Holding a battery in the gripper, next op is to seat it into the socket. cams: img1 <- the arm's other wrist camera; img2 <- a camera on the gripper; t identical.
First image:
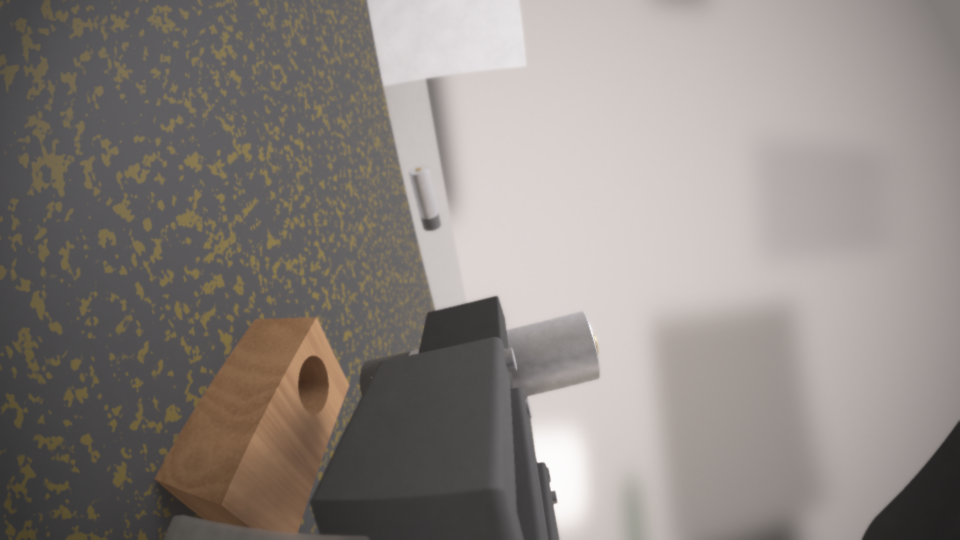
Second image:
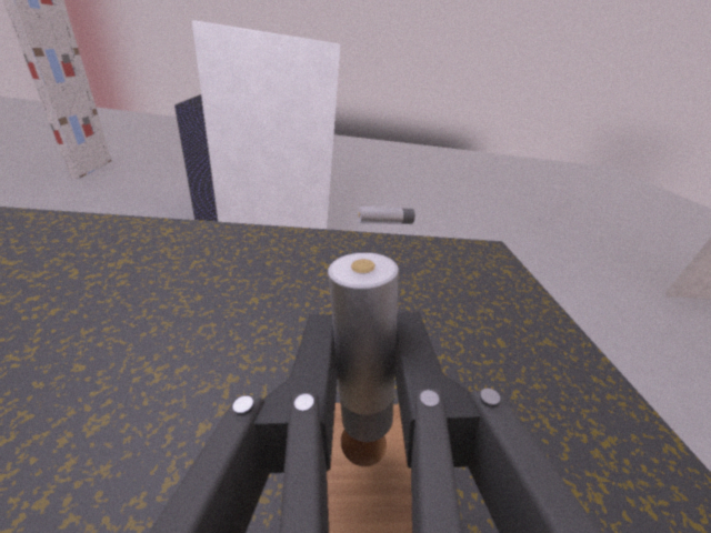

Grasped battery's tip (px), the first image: (374, 391)
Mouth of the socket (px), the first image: (314, 384)
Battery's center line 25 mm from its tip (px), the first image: (446, 378)
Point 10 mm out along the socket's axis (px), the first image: (338, 385)
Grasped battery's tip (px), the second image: (367, 417)
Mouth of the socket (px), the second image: (363, 441)
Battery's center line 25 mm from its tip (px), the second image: (366, 374)
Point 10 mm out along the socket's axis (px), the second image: (366, 429)
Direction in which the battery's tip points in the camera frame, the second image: [0.02, 0.87, 0.49]
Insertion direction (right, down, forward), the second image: [-0.13, 0.82, 0.55]
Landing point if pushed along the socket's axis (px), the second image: (359, 449)
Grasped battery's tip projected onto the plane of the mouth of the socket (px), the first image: (308, 388)

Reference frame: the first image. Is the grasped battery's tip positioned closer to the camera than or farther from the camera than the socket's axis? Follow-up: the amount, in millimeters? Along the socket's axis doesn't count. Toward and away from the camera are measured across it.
4 mm closer

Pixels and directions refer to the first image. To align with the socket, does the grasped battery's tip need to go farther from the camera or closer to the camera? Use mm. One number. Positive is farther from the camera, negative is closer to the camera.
4

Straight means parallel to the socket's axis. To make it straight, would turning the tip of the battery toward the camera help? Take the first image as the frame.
Yes

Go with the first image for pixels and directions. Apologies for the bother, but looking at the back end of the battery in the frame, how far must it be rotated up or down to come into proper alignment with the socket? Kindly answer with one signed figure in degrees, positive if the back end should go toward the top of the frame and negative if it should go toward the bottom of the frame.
-9°

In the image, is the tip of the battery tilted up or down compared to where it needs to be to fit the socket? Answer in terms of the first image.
down

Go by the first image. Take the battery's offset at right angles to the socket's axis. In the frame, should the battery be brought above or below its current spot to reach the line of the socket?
Above

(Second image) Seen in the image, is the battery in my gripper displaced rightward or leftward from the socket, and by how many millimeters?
Leftward, 1 mm

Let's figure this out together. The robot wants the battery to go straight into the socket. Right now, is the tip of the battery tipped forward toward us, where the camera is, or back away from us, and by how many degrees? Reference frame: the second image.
Forward toward us, 2 degrees.

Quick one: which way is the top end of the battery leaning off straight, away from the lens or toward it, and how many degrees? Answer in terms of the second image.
Away from the lens, 2°
